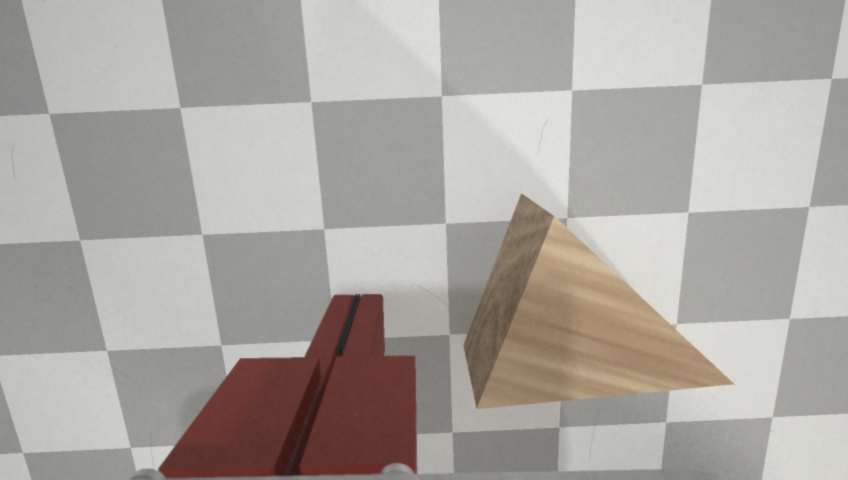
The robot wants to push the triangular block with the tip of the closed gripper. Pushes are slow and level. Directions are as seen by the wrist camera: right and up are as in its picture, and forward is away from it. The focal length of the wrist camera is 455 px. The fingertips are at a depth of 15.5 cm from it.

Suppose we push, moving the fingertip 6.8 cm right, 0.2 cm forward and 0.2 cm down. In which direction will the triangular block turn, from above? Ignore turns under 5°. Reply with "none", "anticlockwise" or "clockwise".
anticlockwise

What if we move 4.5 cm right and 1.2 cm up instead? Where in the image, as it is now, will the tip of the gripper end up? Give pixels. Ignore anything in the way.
(493, 288)

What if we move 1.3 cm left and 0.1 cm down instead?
(319, 328)

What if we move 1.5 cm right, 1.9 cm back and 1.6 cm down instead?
(400, 387)

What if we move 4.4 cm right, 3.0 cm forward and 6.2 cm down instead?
(477, 463)
